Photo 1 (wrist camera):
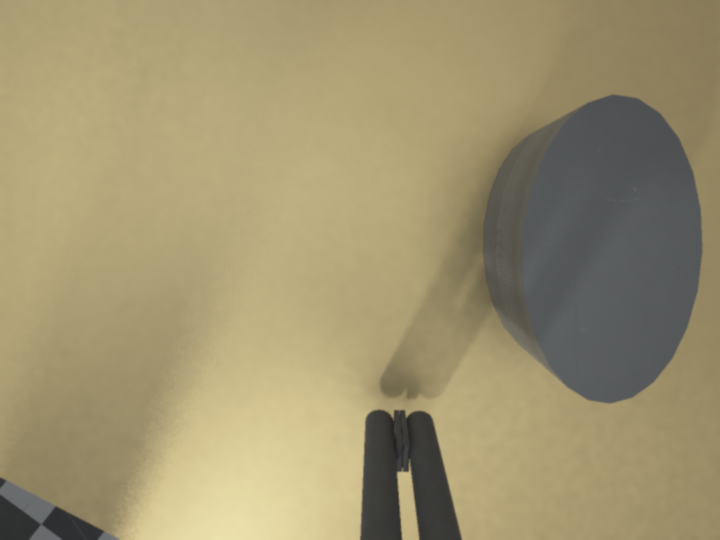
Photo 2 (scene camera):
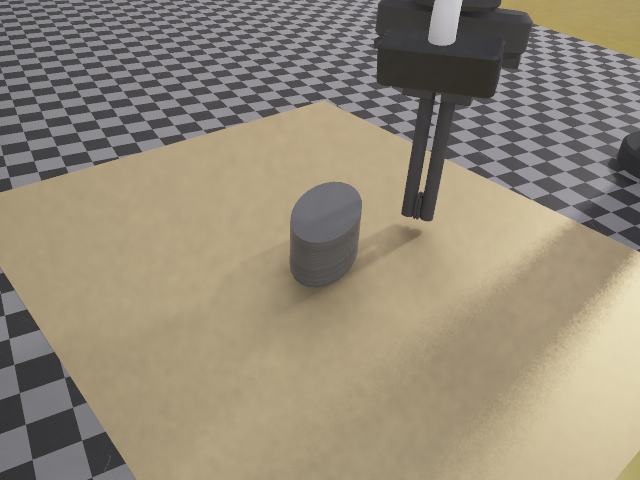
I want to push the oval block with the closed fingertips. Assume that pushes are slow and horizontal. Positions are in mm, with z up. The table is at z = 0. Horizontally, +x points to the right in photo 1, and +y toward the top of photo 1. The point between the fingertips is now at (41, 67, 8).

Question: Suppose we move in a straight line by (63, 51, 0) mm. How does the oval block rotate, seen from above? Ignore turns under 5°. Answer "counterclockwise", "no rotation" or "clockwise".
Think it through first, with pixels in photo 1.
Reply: The push goes from (399, 422) to (585, 287).
In photo 1, it goes mostly right.
The center of mass is at (574, 251). Projected to the push's height, it's at (557, 248).
The push's line passes below the center of mass.
Pushing right, below the center of mass, turns it counterclockwise.
Answer: counterclockwise

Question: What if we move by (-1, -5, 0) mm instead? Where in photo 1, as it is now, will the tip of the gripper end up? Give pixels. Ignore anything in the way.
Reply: (395, 434)

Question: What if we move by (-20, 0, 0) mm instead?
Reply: (344, 420)
